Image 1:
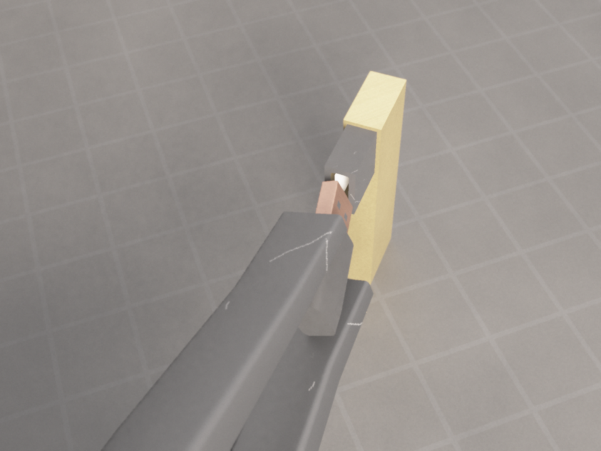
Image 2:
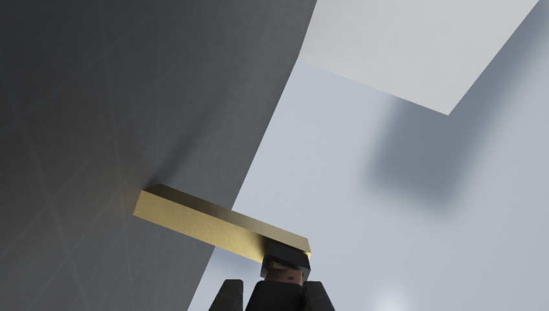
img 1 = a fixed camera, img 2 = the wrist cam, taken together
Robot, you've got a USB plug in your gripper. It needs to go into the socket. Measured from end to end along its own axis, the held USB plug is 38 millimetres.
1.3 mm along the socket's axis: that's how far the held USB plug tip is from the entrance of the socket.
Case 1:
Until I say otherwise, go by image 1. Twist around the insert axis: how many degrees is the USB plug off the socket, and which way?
19°, counterclockwise
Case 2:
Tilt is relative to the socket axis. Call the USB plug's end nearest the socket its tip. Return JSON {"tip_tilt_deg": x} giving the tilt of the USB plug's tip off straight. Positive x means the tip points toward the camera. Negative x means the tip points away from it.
{"tip_tilt_deg": 2}
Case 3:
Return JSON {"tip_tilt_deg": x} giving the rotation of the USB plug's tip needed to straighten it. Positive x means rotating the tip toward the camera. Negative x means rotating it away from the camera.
{"tip_tilt_deg": -2}
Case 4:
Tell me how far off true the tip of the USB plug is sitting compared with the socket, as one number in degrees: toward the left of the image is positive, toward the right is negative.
12°
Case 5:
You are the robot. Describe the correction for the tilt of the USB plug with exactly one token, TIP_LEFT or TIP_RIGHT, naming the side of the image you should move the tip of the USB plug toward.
TIP_RIGHT
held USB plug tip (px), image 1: [338, 194]
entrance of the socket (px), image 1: [339, 190]
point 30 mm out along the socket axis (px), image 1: [295, 276]
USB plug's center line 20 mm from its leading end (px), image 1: [324, 257]
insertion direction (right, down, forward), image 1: [0.39, -0.72, 0.57]
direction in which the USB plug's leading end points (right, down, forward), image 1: [0.19, -0.82, 0.54]
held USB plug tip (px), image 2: [285, 274]
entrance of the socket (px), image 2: [285, 273]
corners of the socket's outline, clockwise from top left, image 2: [271, 260], [304, 273], [299, 286], [266, 273]
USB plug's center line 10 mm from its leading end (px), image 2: [280, 290]
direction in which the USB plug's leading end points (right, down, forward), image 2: [0.18, -0.19, 0.96]
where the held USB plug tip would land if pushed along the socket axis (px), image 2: [285, 273]
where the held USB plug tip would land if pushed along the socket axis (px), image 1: [339, 190]
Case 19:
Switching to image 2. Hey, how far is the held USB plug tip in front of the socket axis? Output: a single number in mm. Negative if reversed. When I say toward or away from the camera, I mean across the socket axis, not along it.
0.0
